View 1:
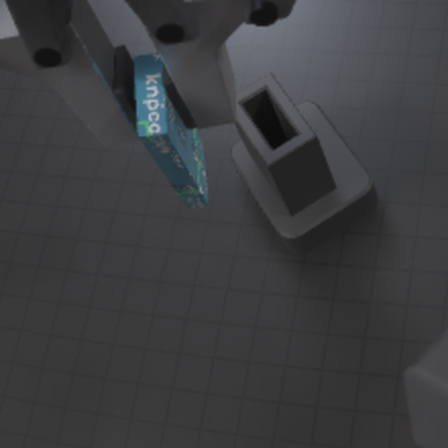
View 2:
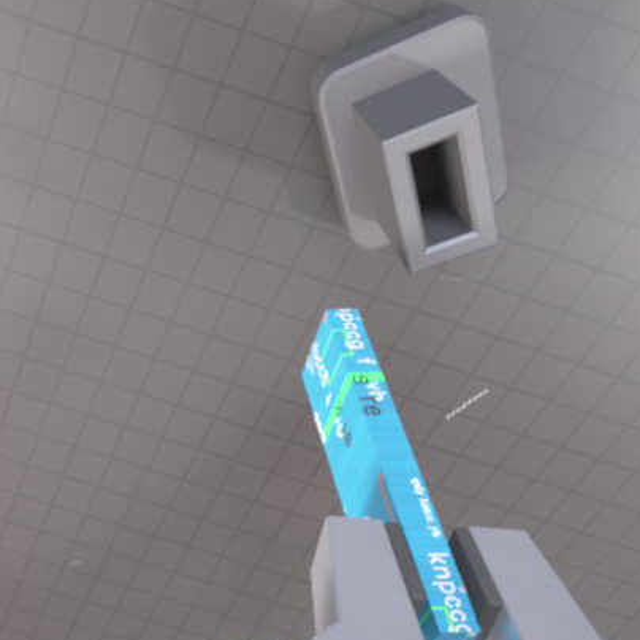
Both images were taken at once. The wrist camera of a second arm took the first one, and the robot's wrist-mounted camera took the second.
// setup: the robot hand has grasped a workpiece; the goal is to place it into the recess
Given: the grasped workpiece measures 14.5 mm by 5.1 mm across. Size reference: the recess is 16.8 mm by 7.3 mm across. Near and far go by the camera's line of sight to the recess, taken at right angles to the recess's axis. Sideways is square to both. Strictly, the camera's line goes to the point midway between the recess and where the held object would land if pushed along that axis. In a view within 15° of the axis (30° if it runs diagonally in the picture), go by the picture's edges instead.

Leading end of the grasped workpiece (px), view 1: x=194, y=175
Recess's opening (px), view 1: x=268, y=117
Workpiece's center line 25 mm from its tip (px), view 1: x=178, y=147
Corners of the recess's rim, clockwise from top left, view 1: x=240, y=102, x=265, y=87, x=297, y=133, x=272, y=148
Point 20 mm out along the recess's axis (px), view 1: x=249, y=72
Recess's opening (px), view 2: x=442, y=194
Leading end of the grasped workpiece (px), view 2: x=328, y=343
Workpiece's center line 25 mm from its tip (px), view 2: x=367, y=455
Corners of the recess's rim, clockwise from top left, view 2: x=409, y=155, x=458, y=135, x=474, y=232, x=428, y=249
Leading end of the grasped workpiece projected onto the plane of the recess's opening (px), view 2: x=316, y=310
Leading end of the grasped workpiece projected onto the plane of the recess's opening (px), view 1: x=211, y=202
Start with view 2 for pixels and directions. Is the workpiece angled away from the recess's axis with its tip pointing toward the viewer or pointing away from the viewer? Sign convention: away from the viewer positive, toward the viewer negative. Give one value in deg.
-18
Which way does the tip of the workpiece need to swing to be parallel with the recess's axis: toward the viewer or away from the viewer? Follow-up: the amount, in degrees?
18 deg away
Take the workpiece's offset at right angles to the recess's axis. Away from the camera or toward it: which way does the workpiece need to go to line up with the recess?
toward
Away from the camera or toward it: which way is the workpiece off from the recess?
away
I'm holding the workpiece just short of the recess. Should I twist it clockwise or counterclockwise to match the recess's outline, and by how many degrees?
Counterclockwise, 26 degrees.
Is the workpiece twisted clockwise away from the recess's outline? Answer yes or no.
Yes
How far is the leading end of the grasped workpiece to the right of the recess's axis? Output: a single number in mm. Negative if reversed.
-25.4
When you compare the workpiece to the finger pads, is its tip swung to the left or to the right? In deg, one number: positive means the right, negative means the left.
-8
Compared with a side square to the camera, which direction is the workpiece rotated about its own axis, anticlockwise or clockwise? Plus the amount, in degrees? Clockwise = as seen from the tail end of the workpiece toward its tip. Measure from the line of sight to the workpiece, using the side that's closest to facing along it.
29 deg clockwise
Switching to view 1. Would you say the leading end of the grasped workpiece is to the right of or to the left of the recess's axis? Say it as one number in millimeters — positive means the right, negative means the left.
-22.1
